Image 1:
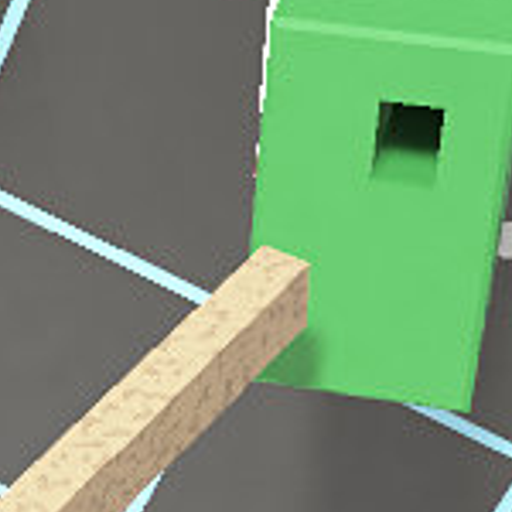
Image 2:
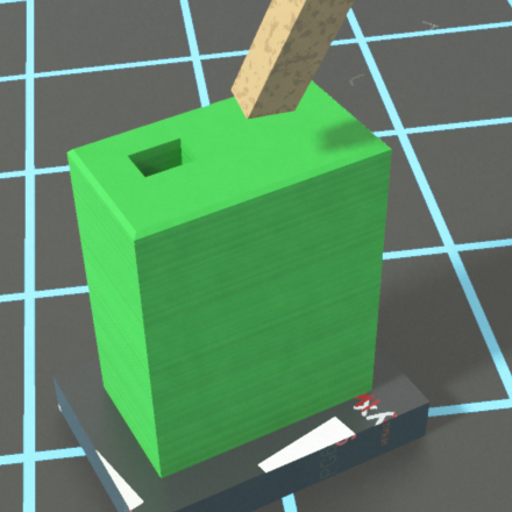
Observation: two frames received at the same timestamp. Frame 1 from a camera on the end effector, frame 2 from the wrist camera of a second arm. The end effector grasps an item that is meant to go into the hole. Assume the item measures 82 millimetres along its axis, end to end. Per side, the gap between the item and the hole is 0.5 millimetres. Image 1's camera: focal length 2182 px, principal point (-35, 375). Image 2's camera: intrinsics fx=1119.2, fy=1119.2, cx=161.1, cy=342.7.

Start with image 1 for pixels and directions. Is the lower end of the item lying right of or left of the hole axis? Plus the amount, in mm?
left, 6.8 mm

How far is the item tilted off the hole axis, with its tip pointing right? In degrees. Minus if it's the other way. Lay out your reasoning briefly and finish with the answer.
Tip at (285, 285)
30 mm back along its center line: (98, 469)
If it were straight, that would be at (226, 453)
The difference has a component of 120.2 px left
At about 11.95 px/mm, that's 120.2 / 11.95 = 10.1 mm
Its rear end leans asin(10.1 / 30) = 20° that way, so its tip points right
Answer: 20

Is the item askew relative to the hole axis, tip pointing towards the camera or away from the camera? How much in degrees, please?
towards, 15°

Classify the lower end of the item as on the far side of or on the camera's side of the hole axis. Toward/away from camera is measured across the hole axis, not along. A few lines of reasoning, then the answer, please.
Image 1: tip at (285, 285), hole at (407, 145)
Image 2: tip at (263, 100), hole at (163, 157)
Let g be the gap along the axis, d the offset away from image 1's camera, and s the offset to the right in image 1
s ≈ -6.8 mm
In image 1 it looks 15.3 mm out along the axis: 0.42 g + 0.91 d + 0.04 s = 15.3
In image 2 it looks 6.2 mm out along the axis: 0.82 g + 0.12 d + 0.55 s = 6.2
Solving: g = 10.3 mm, d = 12.4 mm
Answer: far side

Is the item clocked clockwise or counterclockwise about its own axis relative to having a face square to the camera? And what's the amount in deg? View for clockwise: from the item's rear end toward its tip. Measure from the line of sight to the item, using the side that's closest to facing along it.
counterclockwise, 33°
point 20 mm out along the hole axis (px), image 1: (380, 239)
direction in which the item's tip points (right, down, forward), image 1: [0.62, -0.55, 0.56]
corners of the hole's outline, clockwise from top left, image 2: (127, 155), (180, 138), (199, 159), (145, 177)
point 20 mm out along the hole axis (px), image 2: (151, 26)
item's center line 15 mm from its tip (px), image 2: (305, 16)
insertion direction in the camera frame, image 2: [0.07, 0.72, 0.69]
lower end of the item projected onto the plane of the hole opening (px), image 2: (263, 165)
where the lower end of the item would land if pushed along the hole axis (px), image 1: (302, 237)
